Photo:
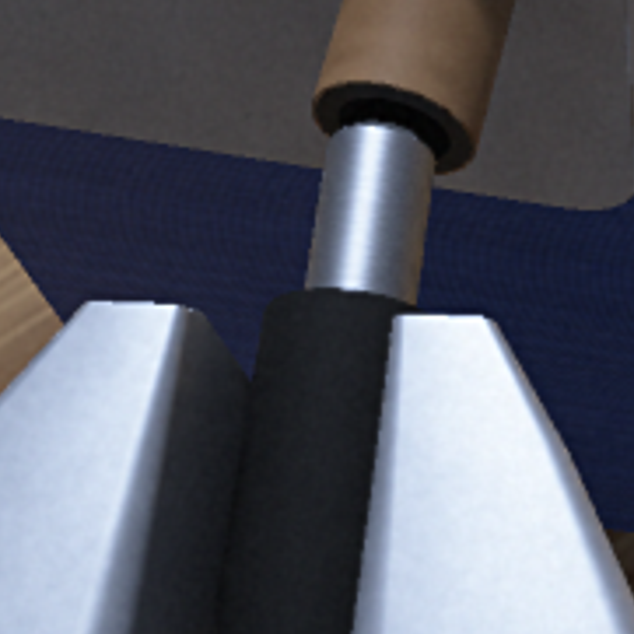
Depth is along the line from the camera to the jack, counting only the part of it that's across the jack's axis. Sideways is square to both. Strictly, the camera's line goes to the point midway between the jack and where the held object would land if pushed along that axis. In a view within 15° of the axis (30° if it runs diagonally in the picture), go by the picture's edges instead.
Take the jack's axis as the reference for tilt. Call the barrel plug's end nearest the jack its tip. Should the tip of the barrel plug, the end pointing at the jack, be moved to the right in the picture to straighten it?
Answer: Yes

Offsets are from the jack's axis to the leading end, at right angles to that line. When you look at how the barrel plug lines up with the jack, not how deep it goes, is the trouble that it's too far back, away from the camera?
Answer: No
